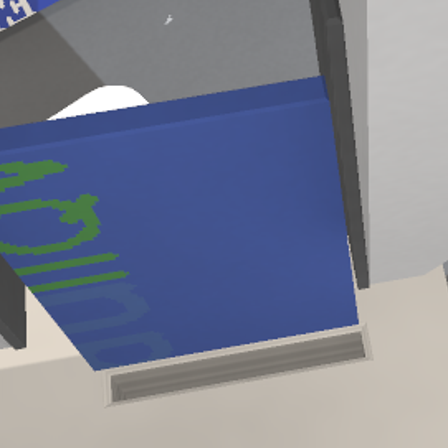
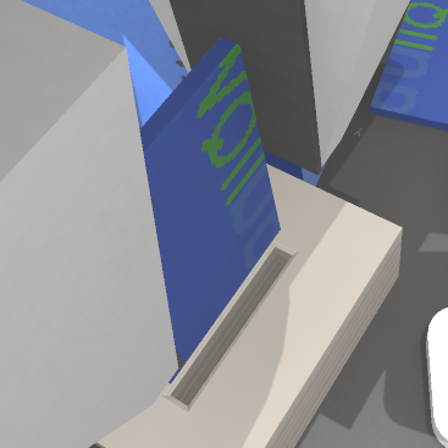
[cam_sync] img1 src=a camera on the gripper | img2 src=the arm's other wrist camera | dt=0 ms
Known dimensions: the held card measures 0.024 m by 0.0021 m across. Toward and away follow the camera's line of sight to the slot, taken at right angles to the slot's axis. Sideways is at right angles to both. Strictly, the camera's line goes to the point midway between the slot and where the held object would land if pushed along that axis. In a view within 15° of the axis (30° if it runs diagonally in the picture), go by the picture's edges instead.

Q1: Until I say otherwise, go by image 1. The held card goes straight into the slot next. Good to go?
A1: Yes. It's lined up and straight, so guide it straight in.
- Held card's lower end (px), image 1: (226,338)
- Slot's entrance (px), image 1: (236,363)
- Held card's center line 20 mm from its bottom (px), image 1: (176,222)
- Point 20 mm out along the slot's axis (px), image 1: (192,263)
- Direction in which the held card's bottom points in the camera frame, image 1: [0.03, 0.44, 0.90]
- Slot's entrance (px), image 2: (233,320)
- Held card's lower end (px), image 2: (221,299)
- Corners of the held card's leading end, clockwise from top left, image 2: (267,223), (280,230), (171,384), (156,376)
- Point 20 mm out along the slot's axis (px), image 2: (200,244)
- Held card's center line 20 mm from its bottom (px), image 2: (183,212)
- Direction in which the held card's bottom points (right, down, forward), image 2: [0.03, 0.44, 0.90]
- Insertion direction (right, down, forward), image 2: [0.03, 0.44, 0.90]
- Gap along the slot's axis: 6.3 mm
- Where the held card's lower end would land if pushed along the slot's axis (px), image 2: (231,320)
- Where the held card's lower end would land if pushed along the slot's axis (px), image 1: (238,365)
